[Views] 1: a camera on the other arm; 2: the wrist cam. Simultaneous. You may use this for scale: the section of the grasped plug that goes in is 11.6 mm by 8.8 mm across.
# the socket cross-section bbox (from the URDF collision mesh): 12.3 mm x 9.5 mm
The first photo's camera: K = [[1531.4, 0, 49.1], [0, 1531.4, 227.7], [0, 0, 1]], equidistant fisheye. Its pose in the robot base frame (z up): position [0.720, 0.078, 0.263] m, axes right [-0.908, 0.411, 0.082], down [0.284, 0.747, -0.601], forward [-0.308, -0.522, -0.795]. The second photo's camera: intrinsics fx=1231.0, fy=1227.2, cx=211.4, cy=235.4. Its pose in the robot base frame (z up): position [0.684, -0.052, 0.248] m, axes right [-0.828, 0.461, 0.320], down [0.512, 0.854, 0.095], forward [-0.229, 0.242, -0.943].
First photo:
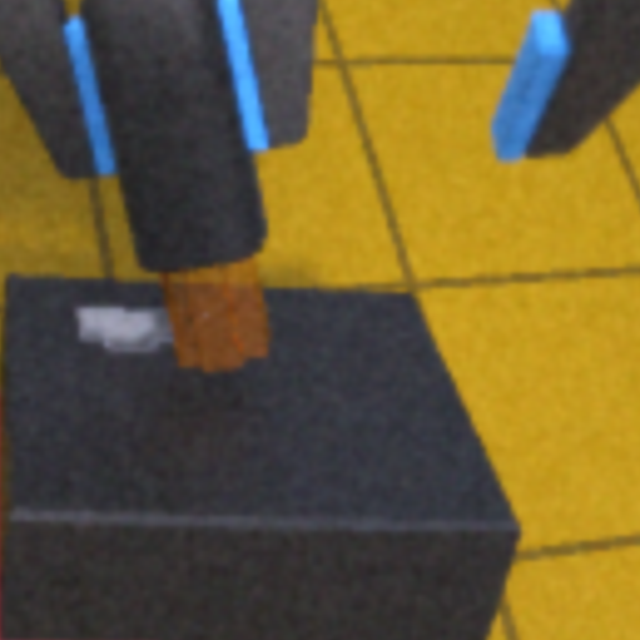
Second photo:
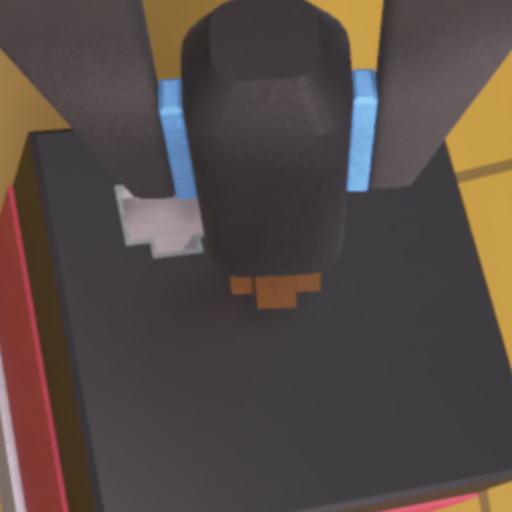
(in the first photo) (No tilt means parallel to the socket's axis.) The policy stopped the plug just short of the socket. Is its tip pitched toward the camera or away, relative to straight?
Its tip is pitched toward the camera.
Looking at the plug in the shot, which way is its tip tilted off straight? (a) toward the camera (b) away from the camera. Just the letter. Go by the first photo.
a
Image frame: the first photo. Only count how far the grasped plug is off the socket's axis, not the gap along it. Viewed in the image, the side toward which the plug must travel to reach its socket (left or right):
Left
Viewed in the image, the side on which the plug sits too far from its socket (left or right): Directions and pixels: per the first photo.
Right
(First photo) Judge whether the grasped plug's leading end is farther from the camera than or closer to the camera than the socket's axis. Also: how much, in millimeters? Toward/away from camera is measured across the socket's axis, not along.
Closer, 9.0 mm
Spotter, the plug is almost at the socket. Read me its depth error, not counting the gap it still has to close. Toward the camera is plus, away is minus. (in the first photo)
+9.0 mm
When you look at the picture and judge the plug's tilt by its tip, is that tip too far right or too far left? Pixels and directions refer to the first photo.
The tip is too far right.
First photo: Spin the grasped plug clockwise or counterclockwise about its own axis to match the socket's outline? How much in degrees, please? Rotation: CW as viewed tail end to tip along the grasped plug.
Counterclockwise, 12 degrees
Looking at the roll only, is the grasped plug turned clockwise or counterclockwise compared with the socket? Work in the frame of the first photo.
Clockwise
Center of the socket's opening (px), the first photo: (127,324)
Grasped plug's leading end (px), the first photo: (225,351)
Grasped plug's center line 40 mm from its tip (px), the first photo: (163,60)
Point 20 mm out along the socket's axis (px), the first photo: (143,193)
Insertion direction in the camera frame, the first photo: [-0.08, 0.89, 0.45]
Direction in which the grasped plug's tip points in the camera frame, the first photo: [0.23, 0.92, 0.33]
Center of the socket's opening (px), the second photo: (168,210)
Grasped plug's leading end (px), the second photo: (275,270)
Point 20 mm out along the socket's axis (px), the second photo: (206,150)
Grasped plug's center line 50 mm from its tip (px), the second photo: (266,67)
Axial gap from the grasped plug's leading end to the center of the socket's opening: 3.2 mm
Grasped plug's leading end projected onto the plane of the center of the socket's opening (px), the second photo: (268,277)
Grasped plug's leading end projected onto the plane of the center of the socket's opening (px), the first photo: (222,372)
